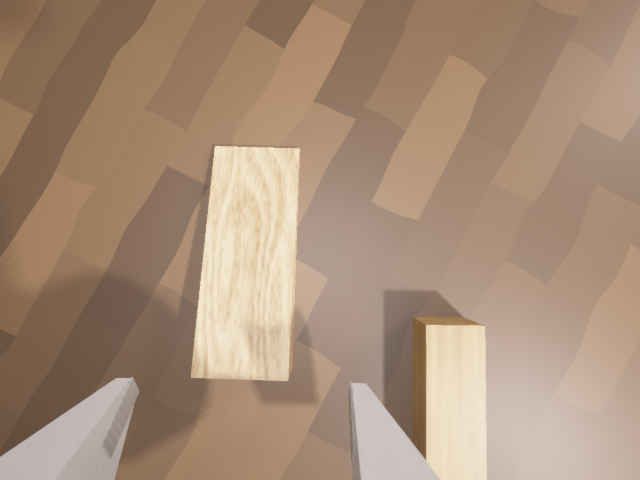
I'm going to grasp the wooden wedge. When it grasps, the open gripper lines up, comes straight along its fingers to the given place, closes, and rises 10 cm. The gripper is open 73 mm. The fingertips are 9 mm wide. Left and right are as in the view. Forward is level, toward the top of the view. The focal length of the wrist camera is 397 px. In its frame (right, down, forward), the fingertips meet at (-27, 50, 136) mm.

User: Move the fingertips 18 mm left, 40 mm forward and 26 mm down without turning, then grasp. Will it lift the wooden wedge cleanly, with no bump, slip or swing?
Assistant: Yes
